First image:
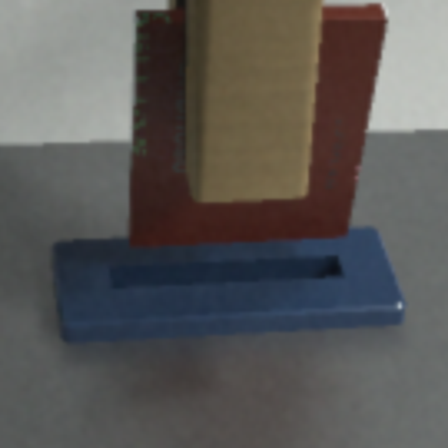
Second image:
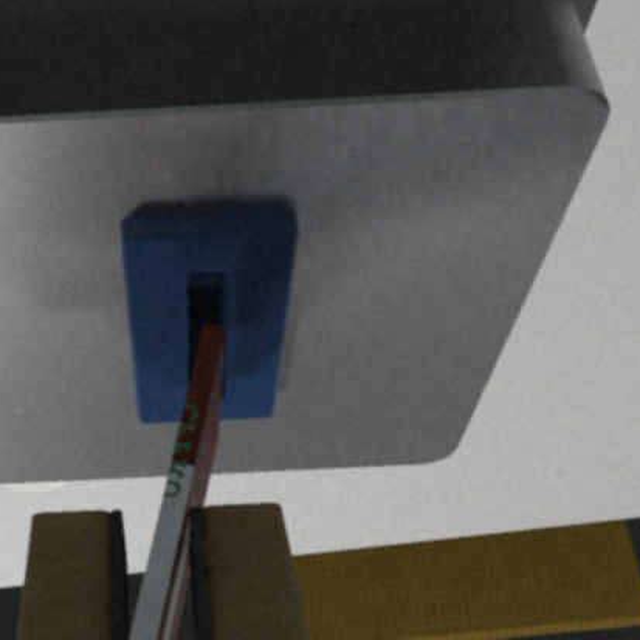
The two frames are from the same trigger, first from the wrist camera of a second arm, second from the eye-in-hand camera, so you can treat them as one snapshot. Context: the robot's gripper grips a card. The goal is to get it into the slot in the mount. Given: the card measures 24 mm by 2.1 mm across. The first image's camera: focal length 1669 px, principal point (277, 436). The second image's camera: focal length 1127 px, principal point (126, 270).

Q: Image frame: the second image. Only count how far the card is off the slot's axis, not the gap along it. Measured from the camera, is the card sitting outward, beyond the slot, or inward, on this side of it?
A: Outward
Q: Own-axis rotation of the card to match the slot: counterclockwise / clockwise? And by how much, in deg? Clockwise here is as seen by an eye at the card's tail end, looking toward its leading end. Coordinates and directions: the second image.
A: counterclockwise, 1 degree
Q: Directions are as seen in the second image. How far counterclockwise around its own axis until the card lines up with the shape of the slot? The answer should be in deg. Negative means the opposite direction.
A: 1
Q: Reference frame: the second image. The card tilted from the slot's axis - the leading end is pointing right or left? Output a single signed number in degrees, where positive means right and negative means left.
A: 15
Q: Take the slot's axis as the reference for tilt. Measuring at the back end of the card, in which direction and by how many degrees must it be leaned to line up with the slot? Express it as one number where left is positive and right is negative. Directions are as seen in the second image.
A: -15°
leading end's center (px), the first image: (238, 236)
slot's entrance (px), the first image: (226, 271)
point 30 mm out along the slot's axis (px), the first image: (238, 25)
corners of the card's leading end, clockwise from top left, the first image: (128, 234), (343, 224), (346, 238), (129, 249)
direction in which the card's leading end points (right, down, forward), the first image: [-0.09, 0.56, 0.82]
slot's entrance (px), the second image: (208, 341)
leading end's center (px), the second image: (211, 385)
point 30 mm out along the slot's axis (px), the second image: (231, 631)
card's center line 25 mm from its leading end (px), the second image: (158, 623)
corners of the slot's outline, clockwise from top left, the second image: (187, 272), (231, 270), (225, 398), (188, 399)
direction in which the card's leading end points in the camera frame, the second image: [0.23, -0.81, 0.54]
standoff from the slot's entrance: 4.6 mm
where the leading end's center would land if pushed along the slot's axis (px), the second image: (208, 346)
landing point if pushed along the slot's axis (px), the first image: (236, 270)
